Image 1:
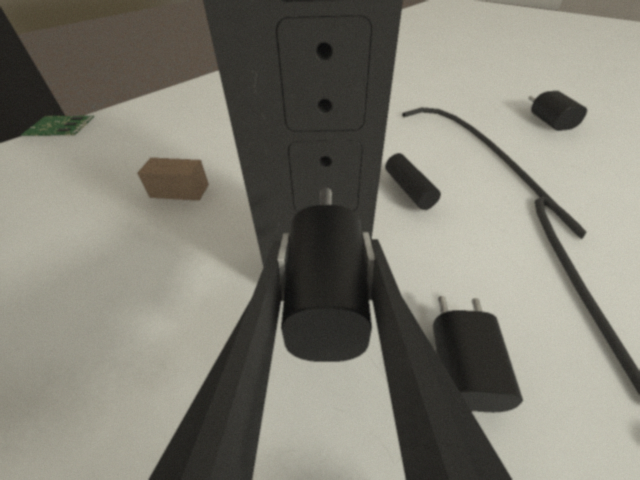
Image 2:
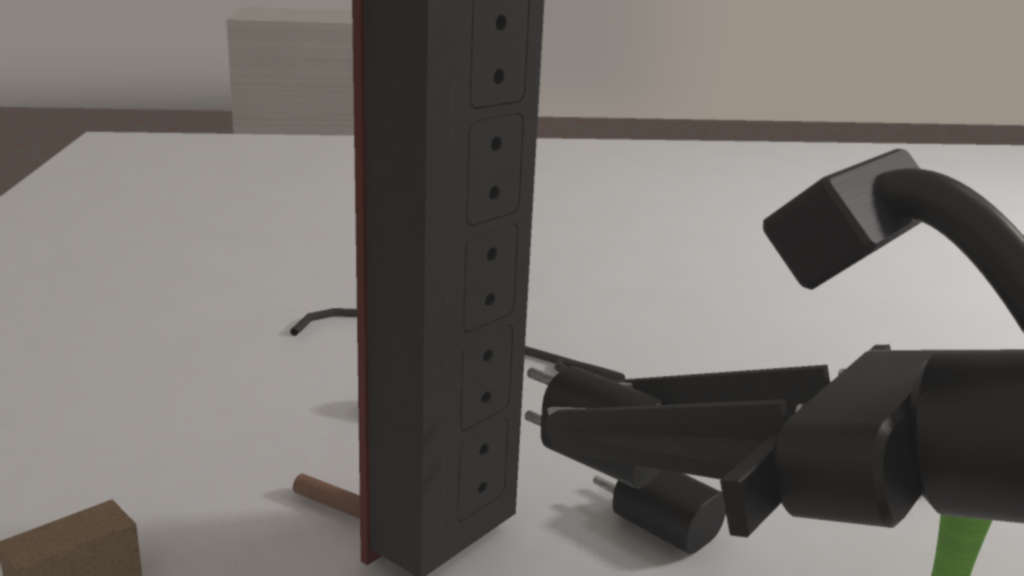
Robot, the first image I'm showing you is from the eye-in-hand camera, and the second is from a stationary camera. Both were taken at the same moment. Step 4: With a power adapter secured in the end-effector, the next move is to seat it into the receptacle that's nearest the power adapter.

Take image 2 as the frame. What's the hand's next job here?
It's lined up and straight, so slide it straight in.

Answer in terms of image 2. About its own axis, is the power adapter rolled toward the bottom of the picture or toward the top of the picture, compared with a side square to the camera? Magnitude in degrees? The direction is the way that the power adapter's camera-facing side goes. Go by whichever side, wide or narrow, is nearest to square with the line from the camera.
33 degrees down
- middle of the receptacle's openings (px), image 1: (325, 180)
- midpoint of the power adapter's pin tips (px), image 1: (325, 209)
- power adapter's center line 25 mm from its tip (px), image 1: (326, 255)
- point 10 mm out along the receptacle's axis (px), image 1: (325, 193)
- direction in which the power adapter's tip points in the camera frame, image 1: [0.01, -0.72, 0.70]
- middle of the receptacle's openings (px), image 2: (487, 377)
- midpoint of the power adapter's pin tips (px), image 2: (528, 393)
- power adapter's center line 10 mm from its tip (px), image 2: (548, 401)
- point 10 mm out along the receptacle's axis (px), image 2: (505, 385)
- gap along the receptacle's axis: 21 mm
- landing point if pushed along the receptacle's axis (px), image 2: (487, 376)
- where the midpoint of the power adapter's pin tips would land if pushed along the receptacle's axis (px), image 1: (325, 179)

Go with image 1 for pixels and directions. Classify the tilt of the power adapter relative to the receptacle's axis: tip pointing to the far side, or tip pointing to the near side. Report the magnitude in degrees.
0 degrees
